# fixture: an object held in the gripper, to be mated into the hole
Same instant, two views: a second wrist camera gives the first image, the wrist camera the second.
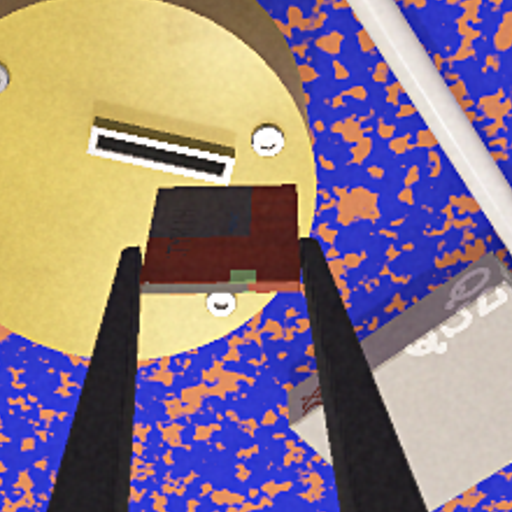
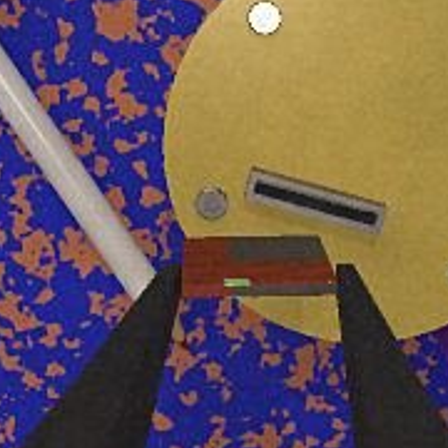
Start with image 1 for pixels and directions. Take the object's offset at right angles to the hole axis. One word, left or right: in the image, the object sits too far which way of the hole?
right
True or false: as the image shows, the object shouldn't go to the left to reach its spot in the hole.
False
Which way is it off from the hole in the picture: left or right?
Right
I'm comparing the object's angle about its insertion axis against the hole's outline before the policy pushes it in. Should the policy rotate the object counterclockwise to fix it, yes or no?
No.
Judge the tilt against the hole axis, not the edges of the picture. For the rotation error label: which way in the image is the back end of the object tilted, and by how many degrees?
Left, 2°
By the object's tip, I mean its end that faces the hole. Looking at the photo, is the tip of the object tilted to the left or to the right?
To the right.
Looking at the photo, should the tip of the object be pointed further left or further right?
It should be pointed further left.
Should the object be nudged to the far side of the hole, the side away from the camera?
Yes
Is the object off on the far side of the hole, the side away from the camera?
No
